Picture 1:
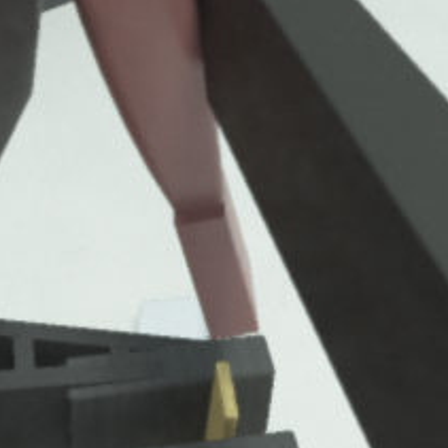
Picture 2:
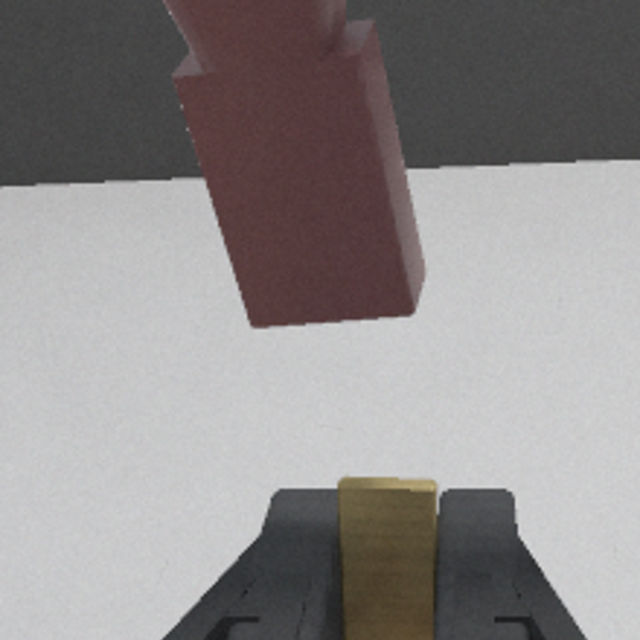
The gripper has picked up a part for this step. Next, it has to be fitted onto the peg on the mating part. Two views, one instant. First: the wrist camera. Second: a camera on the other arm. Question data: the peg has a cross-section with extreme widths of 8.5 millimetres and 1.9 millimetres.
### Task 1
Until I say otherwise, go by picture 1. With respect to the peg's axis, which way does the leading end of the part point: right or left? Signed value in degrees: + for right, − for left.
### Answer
19
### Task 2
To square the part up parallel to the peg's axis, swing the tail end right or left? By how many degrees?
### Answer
Right, 19°
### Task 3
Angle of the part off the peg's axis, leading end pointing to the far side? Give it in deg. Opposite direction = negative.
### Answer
-3
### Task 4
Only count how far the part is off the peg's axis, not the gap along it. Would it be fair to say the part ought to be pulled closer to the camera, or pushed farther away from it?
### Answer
pulled
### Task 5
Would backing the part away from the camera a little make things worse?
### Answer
Yes
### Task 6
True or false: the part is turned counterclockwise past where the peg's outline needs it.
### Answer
False
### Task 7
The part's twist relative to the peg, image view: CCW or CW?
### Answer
CW
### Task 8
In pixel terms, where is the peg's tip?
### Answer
(227, 387)
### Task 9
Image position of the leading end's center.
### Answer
(231, 298)
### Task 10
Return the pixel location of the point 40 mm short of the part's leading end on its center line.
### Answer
(161, 69)
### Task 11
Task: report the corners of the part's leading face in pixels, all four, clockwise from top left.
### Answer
(204, 266), (250, 258), (260, 333), (210, 342)
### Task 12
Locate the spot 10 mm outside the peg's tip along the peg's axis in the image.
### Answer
(234, 344)
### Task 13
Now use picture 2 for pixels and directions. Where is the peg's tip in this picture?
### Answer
(387, 479)
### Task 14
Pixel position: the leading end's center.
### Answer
(340, 301)
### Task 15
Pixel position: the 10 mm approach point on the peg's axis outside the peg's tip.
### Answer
(385, 365)
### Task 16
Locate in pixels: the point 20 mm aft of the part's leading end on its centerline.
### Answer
(277, 59)
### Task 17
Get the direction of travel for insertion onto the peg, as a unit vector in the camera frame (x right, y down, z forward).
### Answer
[0.00, 0.93, 0.37]
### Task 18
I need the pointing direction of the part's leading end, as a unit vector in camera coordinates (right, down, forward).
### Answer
[0.17, 0.77, 0.61]
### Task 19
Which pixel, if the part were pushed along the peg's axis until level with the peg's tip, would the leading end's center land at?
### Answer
(345, 480)
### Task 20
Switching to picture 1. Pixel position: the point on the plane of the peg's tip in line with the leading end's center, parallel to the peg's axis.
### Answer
(220, 364)
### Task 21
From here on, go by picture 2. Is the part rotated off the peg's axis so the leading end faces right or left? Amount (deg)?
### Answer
Right, 11°
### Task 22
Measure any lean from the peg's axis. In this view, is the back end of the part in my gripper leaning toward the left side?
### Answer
Yes
